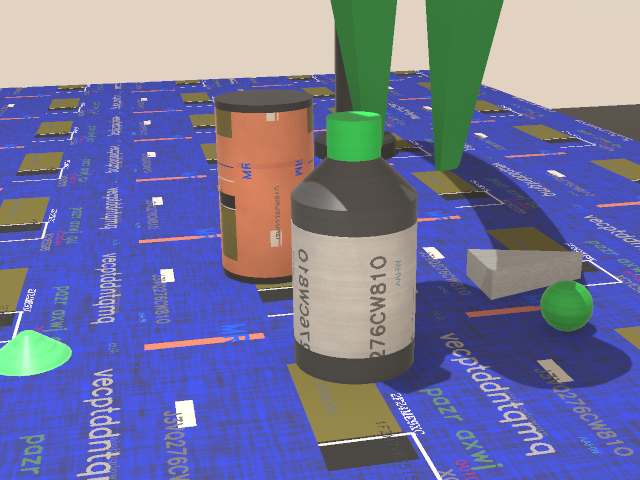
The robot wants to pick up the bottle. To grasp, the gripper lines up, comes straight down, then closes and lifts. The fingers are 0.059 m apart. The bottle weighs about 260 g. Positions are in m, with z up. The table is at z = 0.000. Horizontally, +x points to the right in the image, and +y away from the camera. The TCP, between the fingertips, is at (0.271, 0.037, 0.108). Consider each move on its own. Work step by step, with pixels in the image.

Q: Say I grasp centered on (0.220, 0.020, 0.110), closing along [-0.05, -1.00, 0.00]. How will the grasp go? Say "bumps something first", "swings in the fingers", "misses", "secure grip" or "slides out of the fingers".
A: Open fingertips: (307, 177) and (314, 150)
Their height above the table: 0.110 m
Way in: clear.
The fingers overlap it by 0.001 m from their tips.
They meet a corner or a slope.
That's too steep for friction to hold.
Answer: slides out of the fingers

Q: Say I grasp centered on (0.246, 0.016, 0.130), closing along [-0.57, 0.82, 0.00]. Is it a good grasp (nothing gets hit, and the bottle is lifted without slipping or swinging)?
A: Open fingertips: (329, 117) and (399, 135)
Their height above the table: 0.130 m
Way in: clear.
The fingers overlap it by 0.004 m from their tips.
Width at the pads: 0.027 m
Once gripped, the pads press on it head-on.
Weight: about 260 g
Center of mass: (354, 263), 0.002 m horizontally from the middle of where it's gripped
The pads can hold that.
Answer: Yes

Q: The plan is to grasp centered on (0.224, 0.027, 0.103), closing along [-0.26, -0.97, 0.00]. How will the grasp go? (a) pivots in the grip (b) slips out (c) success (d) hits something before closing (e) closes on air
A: Open fingertips: (304, 188) and (333, 161)
Their height above the table: 0.103 m
Way in: clear.
The fingers overlap it by 0.032 m from their tips.
They meet a corner or a slope.
That's too steep for friction to hold.
Answer: b

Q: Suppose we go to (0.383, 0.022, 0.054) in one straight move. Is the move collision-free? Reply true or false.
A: Path of the gripper's tip: (407, 158) to (615, 259)
Height above the table: 0.108 m to 0.054 m
Nothing is in the way.
Answer: true

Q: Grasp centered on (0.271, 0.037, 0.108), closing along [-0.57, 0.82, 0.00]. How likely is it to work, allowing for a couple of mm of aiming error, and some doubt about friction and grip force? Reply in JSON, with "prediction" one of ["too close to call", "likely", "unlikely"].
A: Open fingertips: (373, 148) and (444, 168)
Their height above the table: 0.108 m
Way in: clear.
Between the pads: nothing. They close 0.009 m to the side of it.
Answer: {"prediction": "unlikely"}

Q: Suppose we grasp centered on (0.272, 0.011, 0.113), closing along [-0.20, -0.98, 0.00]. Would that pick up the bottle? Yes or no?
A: Open fingertips: (407, 174) and (418, 148)
Their height above the table: 0.113 m
Way in: clear.
Between the pads: nothing. They close 0.010 m short of it.
Answer: No
